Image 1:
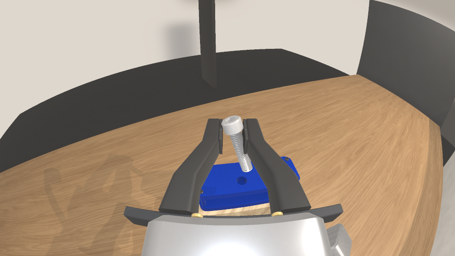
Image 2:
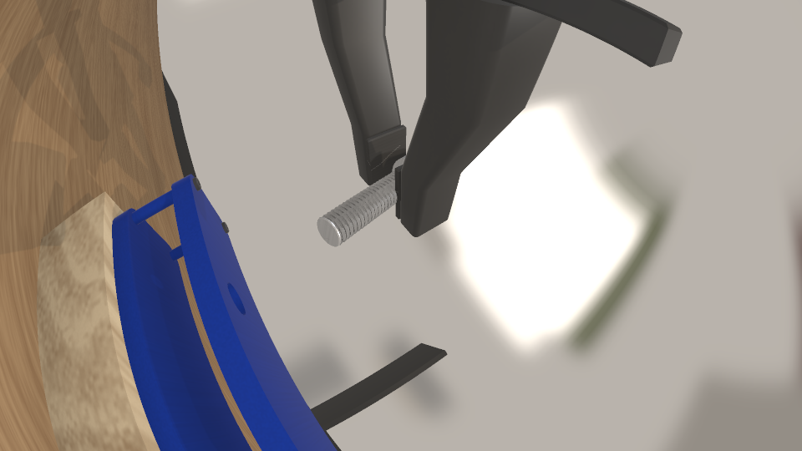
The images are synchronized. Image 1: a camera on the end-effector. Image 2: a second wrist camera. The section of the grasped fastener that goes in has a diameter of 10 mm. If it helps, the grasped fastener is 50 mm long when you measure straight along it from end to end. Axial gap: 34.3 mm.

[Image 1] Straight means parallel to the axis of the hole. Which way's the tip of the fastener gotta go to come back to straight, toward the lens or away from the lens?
Away

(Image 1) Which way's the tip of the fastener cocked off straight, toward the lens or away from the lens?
Toward

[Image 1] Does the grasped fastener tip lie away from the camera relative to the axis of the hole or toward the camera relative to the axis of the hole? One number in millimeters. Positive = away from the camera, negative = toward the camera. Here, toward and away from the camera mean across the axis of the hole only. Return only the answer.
-11.0

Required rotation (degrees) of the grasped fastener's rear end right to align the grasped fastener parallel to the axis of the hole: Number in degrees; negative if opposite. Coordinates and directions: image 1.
20

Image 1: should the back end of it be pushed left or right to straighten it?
right
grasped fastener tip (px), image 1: (247, 168)
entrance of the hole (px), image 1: (241, 180)
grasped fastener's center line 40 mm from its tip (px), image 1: (234, 130)
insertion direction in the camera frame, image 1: [0.00, 0.80, 0.60]
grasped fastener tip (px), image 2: (327, 232)
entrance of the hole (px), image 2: (236, 298)
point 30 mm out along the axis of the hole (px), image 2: (318, 256)
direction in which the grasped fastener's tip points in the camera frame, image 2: [-0.59, 0.49, -0.65]
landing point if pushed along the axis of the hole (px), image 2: (221, 287)
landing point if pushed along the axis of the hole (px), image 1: (244, 189)

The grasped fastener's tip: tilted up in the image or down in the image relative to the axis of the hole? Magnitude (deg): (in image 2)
down, 8°

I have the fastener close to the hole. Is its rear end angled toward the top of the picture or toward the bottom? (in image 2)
Top
